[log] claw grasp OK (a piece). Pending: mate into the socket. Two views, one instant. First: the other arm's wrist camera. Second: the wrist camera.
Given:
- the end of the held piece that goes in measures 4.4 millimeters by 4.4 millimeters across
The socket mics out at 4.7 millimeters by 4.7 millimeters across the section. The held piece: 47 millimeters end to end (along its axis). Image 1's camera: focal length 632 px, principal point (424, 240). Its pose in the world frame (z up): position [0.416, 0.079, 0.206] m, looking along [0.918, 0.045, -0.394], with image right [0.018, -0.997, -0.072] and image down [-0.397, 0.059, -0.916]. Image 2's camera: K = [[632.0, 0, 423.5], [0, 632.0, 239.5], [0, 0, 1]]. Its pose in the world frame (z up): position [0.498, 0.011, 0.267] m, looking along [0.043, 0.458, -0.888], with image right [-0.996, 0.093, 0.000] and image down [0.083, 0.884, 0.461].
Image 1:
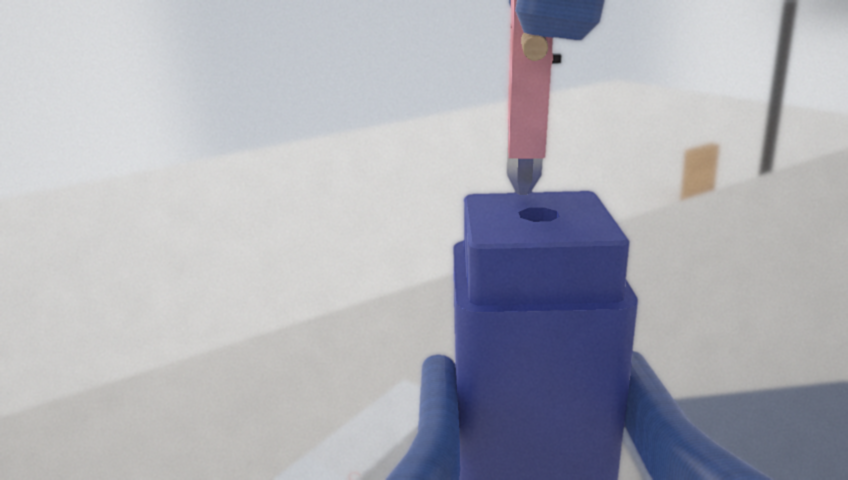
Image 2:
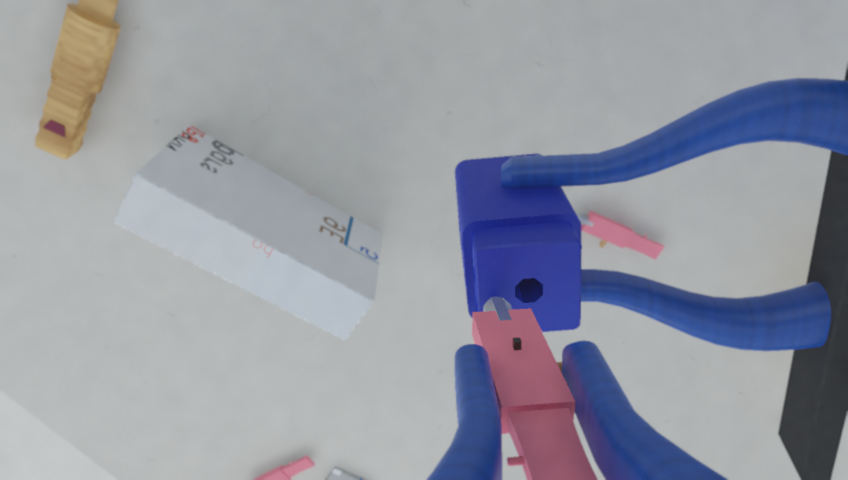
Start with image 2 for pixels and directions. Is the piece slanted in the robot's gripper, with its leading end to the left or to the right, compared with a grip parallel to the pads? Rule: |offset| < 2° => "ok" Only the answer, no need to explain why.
Left

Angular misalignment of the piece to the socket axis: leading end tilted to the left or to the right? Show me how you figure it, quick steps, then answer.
Leading end at (493, 302)
30 mm back along its center line: (540, 424)
If it were straight, that would be at (517, 427)
The difference has a component of 23.2 px to the right
At about 8.13 px/mm, that's 23.2 / 8.13 = 2.9 mm
Its tail end leans asin(2.9 / 30) = 6° that way, so its leading end points to the left
Answer: Left

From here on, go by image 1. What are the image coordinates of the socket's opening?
(538, 214)

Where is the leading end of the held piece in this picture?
(523, 191)

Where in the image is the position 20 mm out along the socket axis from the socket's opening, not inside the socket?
(545, 39)

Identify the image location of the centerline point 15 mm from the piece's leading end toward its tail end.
(528, 73)

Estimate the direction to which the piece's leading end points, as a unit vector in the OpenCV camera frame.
[0.03, 0.88, 0.48]

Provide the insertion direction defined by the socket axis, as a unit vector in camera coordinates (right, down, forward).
[0.04, 0.92, 0.40]

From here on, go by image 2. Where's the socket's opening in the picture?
(529, 290)

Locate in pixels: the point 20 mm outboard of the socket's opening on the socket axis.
(550, 363)

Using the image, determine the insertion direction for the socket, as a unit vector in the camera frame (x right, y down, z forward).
[0.00, -0.43, 0.90]

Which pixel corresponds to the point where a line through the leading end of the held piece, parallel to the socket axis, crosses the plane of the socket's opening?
(493, 299)

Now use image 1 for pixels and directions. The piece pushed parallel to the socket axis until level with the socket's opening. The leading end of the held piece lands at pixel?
(522, 197)
